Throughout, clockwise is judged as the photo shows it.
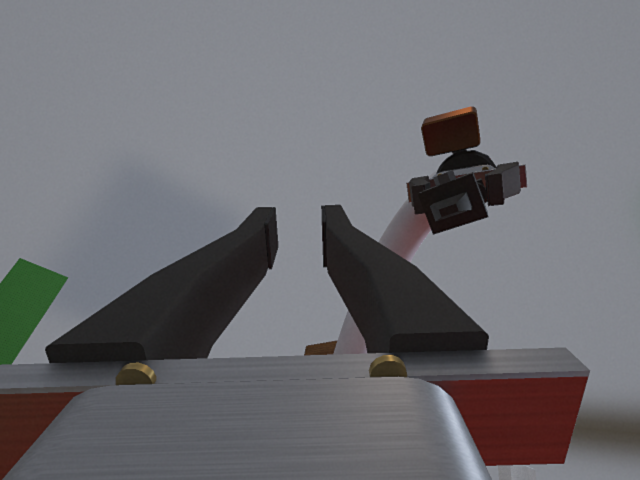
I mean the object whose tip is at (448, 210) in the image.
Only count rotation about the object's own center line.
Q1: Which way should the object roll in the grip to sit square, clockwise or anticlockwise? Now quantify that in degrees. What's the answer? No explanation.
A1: Clockwise, 13 degrees

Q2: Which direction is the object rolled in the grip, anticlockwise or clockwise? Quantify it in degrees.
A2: Anticlockwise, 13 degrees
